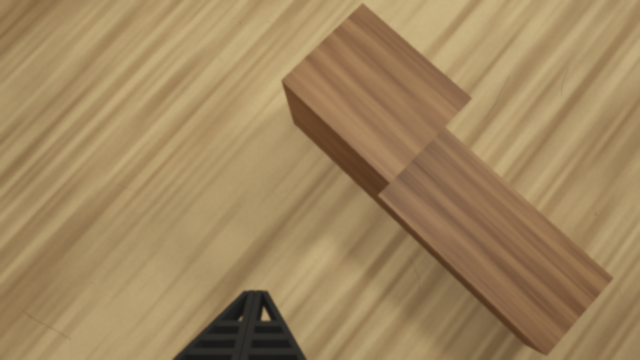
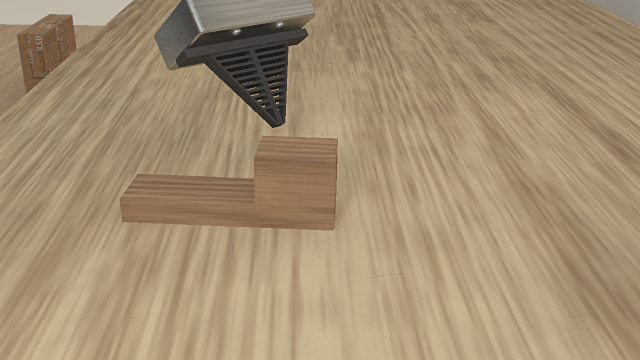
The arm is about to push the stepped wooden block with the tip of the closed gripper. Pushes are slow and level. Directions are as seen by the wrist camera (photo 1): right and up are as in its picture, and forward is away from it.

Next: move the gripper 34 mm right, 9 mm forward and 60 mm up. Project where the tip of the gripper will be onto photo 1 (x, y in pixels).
[368, 101]

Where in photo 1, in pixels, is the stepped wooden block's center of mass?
[412, 159]

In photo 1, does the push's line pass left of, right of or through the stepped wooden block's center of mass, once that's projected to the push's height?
Left of it

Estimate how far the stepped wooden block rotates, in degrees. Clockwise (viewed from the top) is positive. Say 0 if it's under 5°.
18

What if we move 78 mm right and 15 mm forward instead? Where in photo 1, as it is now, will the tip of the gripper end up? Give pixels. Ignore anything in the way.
[494, 283]

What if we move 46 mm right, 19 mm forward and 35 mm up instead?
[398, 179]
